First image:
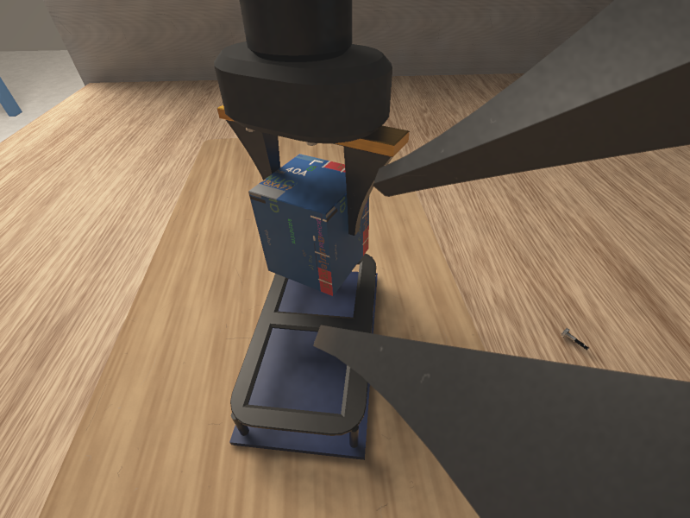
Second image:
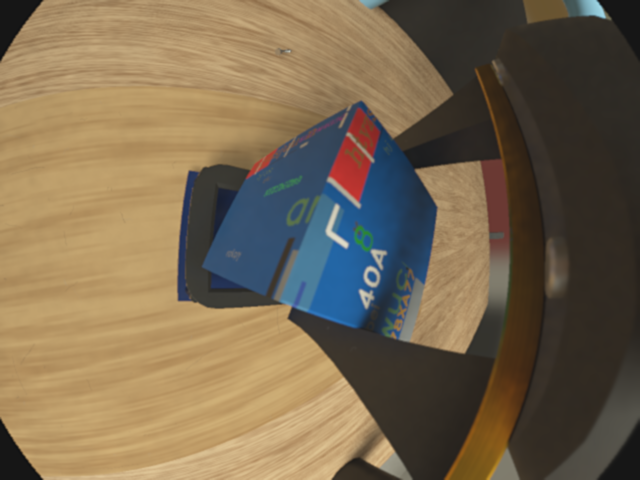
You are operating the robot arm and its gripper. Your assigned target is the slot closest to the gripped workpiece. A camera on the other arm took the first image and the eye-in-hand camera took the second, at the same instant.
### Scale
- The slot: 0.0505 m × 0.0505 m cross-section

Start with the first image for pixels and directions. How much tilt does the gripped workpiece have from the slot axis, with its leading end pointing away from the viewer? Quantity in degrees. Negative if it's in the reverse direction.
-1

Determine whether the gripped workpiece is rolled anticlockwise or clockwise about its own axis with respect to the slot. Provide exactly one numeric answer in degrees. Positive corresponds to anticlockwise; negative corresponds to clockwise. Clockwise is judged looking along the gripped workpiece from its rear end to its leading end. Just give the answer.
-22

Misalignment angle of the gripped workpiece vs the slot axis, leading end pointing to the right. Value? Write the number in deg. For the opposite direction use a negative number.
1

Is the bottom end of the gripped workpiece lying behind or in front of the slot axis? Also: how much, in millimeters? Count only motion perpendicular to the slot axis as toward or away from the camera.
behind, 3 mm

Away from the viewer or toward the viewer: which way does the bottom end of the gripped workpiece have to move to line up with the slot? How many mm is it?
toward, 3 mm
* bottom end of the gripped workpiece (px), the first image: (319, 259)
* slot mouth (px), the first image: (321, 285)
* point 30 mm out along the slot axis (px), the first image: (318, 253)
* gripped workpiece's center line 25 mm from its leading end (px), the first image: (316, 230)
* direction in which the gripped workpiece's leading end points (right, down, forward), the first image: [0.02, 0.74, 0.68]
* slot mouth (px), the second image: (259, 241)
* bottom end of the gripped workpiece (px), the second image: (274, 238)
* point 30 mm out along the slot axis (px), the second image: (290, 238)
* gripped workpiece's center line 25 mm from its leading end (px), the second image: (308, 237)
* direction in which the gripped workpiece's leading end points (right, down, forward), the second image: [-0.65, 0.02, 0.76]
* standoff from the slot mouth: 22 mm
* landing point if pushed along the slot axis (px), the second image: (253, 240)
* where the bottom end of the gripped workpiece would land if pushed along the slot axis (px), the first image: (321, 281)
